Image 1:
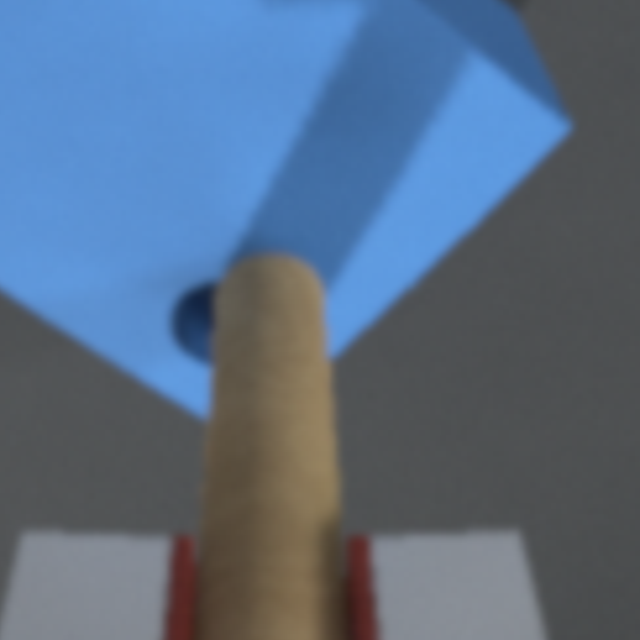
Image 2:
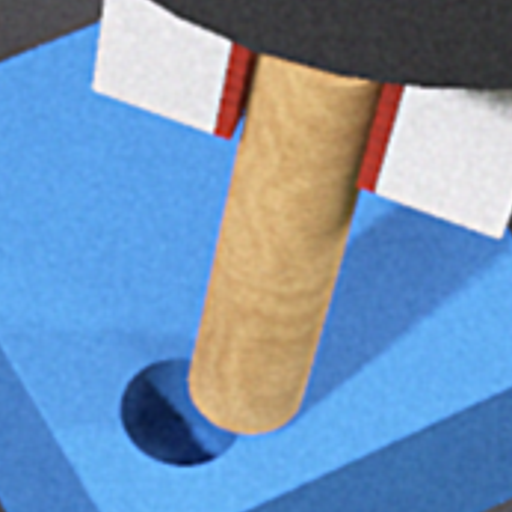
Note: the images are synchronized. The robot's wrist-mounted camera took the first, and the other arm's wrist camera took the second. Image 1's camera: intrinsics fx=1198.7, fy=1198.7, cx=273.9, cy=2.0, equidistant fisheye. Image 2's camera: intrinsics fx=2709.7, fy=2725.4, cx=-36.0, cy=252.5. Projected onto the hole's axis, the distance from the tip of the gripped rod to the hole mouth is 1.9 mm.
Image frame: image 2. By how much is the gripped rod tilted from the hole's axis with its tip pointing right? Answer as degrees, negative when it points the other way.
-1

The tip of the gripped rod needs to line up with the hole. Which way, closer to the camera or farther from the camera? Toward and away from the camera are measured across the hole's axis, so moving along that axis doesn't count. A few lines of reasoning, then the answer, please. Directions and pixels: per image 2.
Image 2: tip at (246, 384), hole at (181, 412)
Image 1: tip at (270, 299), hole at (225, 325)
Let g be the gap along the axis, d the offset away from image 2's camera, and s the offset to the right in image 2
s ≈ 7.1 mm
In image 2 it looks 4.8 mm out along the axis: 0.49 g + 0.87 d - 0.02 s = 4.8
In image 1 it looks -3.8 mm out along the axis: 0.6 g - 0.77 d - 0.2 s = -3.8
Solving: g = 1.9 mm, d = 4.6 mm
So: Closer

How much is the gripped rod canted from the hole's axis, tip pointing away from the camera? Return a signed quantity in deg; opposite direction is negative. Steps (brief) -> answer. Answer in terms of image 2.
Tip at (246, 384)
50 mm back along its center line: (306, 139)
If it were straight, that would be at (296, 155)
The difference has a component of 17.6 px farther from the camera
At about 7.57 px/mm, that's 17.6 / 7.57 = 2.3 mm
Its tail end leans asin(2.3 / 50) = 3° that way, so its tip points closer to the camera
So: -3
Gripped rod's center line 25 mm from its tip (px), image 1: (270, 416)
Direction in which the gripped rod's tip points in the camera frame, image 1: [0.00, -0.32, 0.95]
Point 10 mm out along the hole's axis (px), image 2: (188, 371)
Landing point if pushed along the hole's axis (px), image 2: (244, 392)
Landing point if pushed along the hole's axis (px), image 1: (270, 290)

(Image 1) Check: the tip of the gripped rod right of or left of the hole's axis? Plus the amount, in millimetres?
5.9 mm right

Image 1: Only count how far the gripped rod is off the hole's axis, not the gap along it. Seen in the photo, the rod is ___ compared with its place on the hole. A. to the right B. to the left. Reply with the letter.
A
